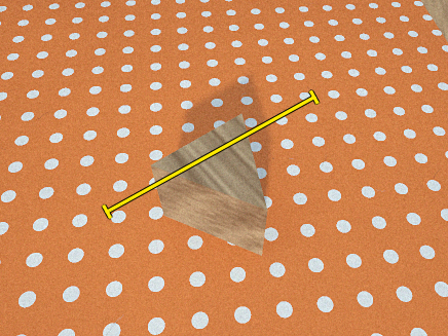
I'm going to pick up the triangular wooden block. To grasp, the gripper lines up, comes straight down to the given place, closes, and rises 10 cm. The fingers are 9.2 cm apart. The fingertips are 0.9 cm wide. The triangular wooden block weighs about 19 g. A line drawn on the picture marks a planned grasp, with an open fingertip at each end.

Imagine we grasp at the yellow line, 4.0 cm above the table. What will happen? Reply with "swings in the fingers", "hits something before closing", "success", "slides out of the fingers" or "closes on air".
closes on air
